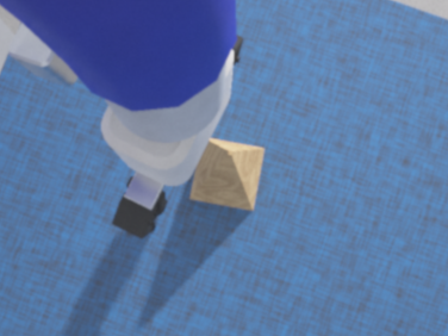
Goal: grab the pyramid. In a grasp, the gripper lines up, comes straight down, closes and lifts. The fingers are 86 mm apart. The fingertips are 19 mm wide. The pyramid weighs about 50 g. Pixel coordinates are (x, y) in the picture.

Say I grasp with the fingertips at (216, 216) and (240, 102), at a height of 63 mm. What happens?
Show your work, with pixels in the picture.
Way in: clear.
The fingers overlap it by 15 mm from their tips.
Width at the pads: 12 mm
Once gripped, the pads press on it about 20° from head-on.
Weight: about 50 g
Center of mass: (227, 168), 0 mm horizontally from the middle of where it's gripped
The pads can hold that.
Answer: It's held firmly, and lifts cleanly.
